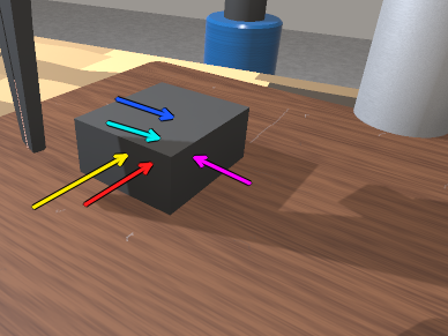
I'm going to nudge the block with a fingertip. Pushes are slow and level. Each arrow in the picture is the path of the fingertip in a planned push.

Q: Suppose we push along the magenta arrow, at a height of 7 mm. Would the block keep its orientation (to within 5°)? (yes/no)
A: no
